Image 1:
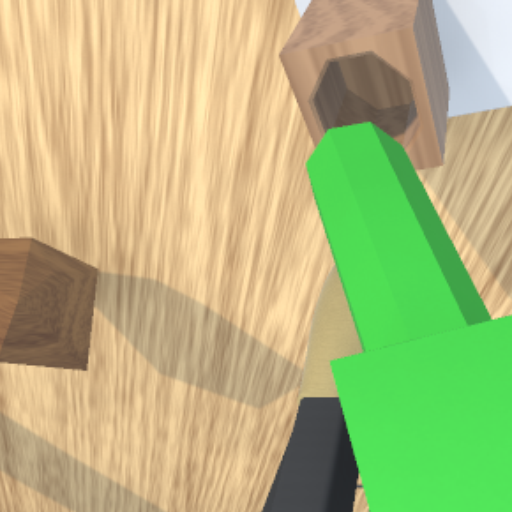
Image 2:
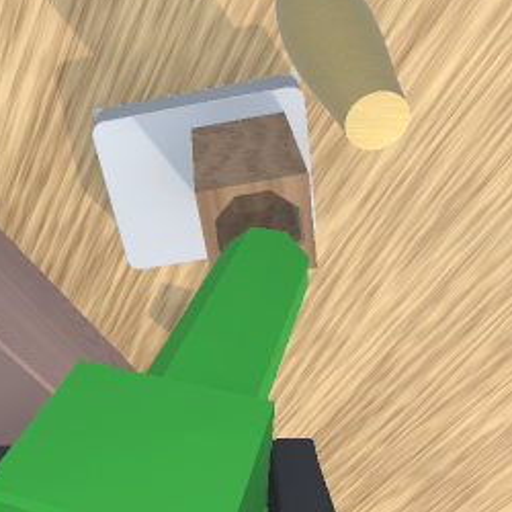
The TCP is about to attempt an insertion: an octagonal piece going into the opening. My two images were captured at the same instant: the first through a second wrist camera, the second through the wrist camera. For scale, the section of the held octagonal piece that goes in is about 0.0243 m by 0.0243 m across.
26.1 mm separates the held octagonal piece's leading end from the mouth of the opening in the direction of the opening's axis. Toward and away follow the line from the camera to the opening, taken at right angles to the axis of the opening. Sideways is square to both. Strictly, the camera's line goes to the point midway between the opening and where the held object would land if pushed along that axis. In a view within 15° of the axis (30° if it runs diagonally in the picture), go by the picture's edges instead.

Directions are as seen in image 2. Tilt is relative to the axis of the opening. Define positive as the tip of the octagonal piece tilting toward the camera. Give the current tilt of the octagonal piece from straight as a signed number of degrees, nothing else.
-8
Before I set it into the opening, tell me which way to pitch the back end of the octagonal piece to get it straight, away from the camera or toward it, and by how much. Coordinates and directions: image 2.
Away from the camera by 8°
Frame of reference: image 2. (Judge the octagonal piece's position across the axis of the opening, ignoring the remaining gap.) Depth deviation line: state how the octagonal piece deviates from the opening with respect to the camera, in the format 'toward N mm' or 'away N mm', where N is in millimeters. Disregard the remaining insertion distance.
toward 3.4 mm
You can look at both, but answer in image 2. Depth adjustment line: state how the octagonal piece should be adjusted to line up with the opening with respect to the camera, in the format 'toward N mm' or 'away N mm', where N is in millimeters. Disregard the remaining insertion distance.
away 3.4 mm
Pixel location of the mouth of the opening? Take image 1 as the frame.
(366, 114)
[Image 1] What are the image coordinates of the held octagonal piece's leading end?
(358, 173)
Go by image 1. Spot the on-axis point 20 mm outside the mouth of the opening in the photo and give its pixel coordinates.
(357, 148)
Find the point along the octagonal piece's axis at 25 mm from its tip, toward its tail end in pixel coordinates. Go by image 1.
(382, 231)
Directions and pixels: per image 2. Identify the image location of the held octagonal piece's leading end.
(266, 267)
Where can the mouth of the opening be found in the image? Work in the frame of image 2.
(258, 231)
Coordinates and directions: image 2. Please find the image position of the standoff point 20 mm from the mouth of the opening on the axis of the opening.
(265, 265)
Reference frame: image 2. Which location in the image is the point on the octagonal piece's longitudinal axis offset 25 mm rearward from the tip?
(244, 312)
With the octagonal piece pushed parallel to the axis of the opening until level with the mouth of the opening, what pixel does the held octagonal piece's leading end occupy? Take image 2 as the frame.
(256, 222)
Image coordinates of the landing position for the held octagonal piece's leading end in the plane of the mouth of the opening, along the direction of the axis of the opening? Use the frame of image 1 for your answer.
(370, 127)
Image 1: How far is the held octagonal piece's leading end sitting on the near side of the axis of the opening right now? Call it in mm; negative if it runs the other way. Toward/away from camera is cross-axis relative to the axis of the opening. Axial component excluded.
-2.9
